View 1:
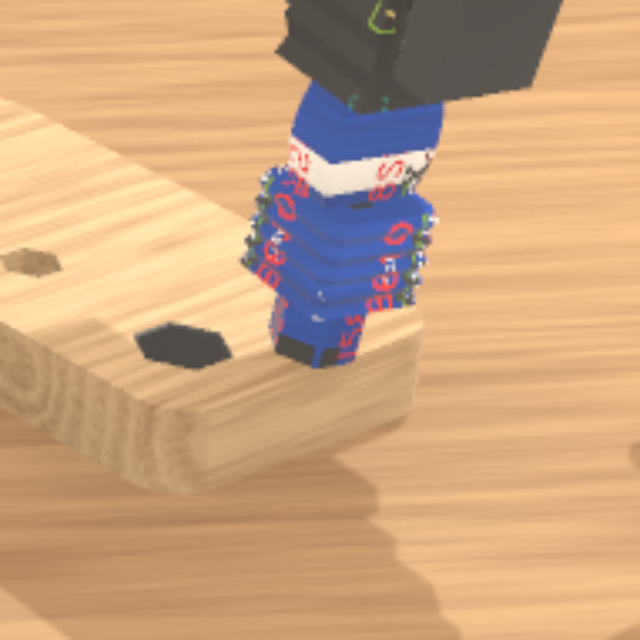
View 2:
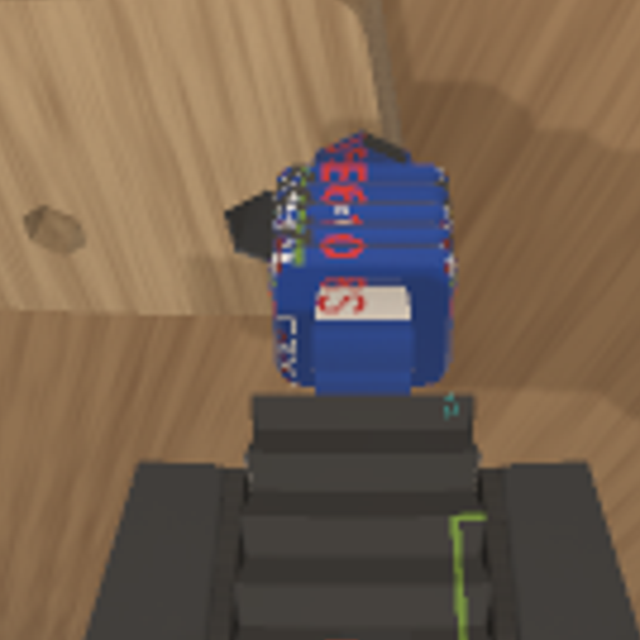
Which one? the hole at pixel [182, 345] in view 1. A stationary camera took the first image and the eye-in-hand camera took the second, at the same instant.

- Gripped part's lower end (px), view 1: (310,347)
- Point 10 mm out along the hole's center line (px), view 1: (189,284)
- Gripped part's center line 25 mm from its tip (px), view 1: (349,196)
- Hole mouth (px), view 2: (277,231)
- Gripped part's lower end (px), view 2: (362,171)
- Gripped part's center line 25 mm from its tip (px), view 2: (362,322)
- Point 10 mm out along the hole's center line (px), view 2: (265,288)
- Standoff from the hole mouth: 2.2 mm
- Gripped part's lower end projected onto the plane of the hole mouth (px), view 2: (364,159)
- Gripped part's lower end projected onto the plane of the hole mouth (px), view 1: (308,360)

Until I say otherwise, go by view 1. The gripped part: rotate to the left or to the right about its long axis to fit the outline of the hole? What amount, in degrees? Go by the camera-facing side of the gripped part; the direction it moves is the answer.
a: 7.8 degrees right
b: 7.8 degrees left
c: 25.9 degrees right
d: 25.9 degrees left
a

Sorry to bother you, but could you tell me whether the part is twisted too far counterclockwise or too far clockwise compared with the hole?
Clockwise

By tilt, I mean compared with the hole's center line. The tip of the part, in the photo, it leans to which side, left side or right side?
left

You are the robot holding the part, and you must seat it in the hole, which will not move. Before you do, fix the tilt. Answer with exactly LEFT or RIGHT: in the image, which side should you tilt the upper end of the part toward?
LEFT

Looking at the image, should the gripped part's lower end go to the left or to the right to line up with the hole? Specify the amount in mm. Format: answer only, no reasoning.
Left, 17.6 mm

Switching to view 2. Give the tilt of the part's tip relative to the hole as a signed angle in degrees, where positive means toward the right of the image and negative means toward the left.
-4.8°

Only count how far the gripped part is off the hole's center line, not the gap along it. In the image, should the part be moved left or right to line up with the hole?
Left

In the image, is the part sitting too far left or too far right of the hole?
Right
